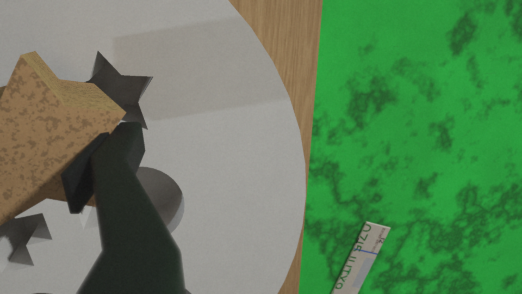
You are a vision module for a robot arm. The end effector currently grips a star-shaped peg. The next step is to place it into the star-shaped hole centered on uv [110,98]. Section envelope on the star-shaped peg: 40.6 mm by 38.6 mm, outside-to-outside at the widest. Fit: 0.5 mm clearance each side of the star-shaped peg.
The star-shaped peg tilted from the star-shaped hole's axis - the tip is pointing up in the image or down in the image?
down
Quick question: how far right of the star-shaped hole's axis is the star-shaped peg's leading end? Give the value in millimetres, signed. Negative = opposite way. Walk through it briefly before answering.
Tip at [44, 103], star-shaped hole at [110, 98]
Gap along the axis ≈ 15.1 mm
Pushed straight in, it lands at [54, 95]
Its miss has a component of 56.0 px left
Scale that way ≈ 2.31 px/mm
Offset = 56.0 / 2.31 = 24.2 mm
Final answer: -24.2
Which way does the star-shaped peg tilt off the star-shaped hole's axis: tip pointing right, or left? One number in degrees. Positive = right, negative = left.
-15
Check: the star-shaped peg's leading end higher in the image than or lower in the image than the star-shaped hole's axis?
higher
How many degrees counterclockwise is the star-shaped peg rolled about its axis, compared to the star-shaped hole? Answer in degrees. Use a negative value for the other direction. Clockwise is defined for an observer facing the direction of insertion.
-7
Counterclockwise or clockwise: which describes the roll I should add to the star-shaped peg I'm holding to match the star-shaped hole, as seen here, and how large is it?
Counterclockwise, 7°.
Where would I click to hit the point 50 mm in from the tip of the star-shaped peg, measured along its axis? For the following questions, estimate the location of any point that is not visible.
[41, 122]
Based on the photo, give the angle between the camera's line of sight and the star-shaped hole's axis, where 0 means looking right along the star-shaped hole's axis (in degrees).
15 degrees
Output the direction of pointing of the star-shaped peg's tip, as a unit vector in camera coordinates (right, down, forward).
[-0.45, -0.22, 0.87]
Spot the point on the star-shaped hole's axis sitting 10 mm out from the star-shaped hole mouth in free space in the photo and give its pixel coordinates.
[107, 103]
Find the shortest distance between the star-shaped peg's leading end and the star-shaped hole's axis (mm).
24.4 mm
